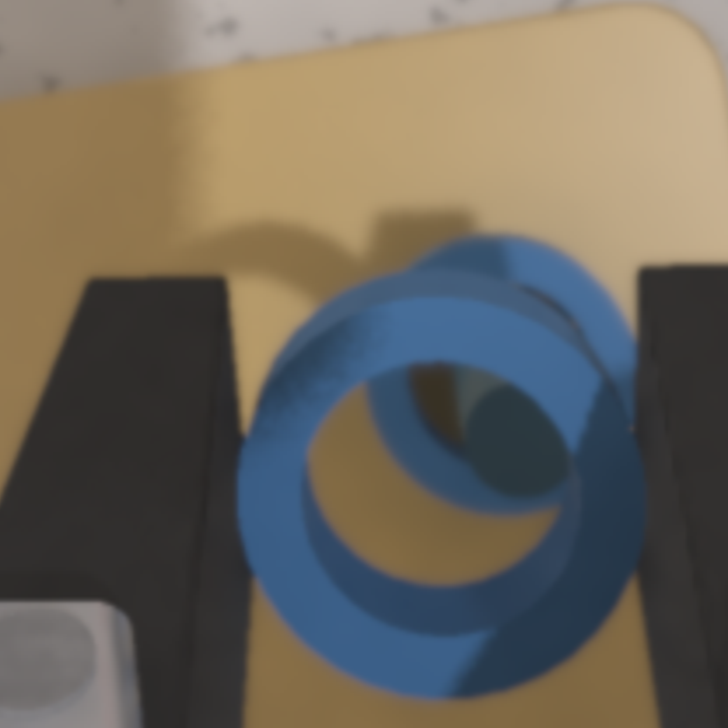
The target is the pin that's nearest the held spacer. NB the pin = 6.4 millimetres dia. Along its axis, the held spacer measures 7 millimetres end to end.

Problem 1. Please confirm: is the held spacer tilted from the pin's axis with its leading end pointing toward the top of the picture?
Yes
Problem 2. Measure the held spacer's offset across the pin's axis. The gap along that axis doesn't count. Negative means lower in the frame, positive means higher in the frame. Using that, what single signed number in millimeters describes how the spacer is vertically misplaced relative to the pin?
+1.1 mm
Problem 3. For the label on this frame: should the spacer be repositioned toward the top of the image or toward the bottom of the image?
Bottom
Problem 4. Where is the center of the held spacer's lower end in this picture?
x=437, y=455
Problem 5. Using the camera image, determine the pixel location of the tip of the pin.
x=521, y=440
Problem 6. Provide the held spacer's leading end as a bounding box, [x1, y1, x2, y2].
[248, 267, 630, 643]
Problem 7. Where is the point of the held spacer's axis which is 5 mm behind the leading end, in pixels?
x=439, y=487
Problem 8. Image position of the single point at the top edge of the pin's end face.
x=520, y=382
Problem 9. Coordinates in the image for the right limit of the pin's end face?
x=579, y=441
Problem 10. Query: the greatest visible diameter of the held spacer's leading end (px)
385
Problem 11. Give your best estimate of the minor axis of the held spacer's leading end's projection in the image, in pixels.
371
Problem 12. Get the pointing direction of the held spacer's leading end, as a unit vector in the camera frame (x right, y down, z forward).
[0.10, -0.03, 0.99]
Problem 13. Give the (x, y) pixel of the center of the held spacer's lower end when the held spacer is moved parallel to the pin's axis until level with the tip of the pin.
x=436, y=418
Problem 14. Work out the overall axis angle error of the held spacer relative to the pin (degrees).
7
